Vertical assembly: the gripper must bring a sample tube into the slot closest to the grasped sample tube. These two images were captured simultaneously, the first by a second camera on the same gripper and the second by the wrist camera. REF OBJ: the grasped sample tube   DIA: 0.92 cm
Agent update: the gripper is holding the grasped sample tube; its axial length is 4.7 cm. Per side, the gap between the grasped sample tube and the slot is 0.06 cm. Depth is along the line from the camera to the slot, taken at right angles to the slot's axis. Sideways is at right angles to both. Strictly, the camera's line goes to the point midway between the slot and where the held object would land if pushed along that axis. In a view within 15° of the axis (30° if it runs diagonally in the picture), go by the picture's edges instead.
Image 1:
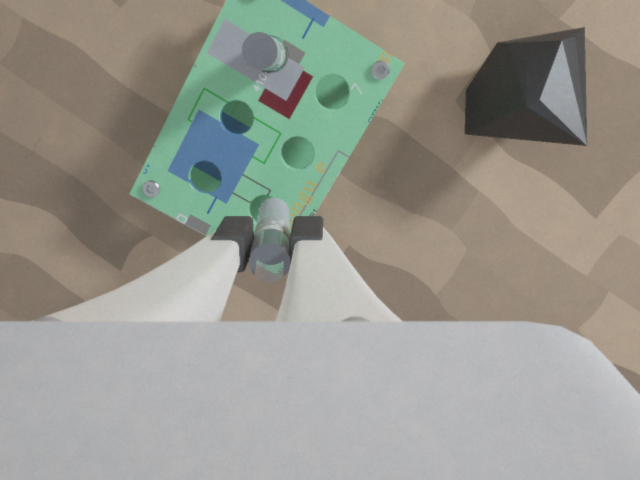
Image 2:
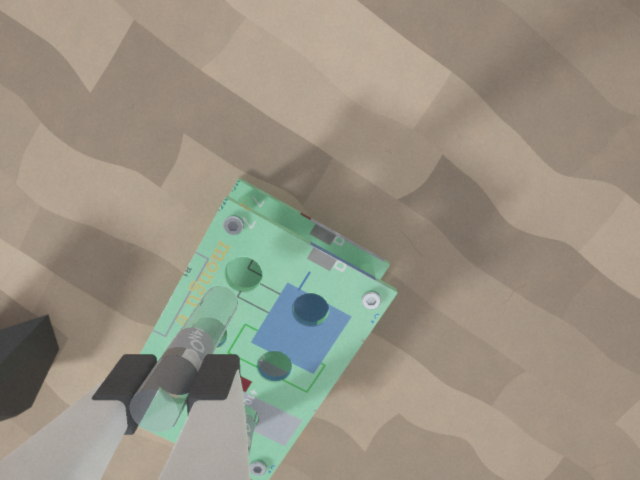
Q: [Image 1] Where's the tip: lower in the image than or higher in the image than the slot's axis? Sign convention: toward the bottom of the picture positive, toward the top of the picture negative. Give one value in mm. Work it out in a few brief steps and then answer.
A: Tip at [274, 211], slot at [264, 211]
Gap along the axis ≈ 11.6 mm
Pushed straight in, it lands at [277, 203]
Its miss has a component of 7.6 px toward the top of the picture
Scale that way ≈ 3.0 px/mm
Offset = 7.6 / 3.0 = 2.5 mm
Answer: -2.5
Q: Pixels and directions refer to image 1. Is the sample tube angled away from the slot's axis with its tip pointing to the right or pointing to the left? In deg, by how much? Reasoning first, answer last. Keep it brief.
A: Tip at [274, 211]
30 mm back along its center line: [271, 240]
If it were straight, that would be at [262, 239]
The difference has a component of 9.0 px to the right
At about 3.94 px/mm, that's 9.0 / 3.94 = 2.3 mm
Its back end leans asin(2.3 / 30) = 4° that way, so its tip points to the left
Answer: Left, 4°
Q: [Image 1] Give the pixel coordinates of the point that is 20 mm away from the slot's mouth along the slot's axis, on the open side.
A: [256, 227]
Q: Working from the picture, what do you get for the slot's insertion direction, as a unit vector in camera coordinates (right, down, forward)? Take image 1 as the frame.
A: [0.00, -0.28, 0.96]
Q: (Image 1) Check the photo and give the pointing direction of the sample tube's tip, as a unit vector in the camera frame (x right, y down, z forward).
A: [-0.08, -0.28, 0.96]
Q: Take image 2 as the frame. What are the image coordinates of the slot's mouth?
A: [243, 274]
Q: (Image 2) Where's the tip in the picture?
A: [221, 300]
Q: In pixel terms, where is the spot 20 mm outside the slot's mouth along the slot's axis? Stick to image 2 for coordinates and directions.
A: [232, 306]
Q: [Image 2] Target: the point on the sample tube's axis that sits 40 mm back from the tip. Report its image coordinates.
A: [168, 387]
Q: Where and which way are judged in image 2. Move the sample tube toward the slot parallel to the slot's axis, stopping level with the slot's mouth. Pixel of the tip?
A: [229, 282]
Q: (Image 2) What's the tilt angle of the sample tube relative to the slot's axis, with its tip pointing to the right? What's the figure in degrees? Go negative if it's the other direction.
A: 4
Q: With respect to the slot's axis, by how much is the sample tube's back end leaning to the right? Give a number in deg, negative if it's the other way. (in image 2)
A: -4
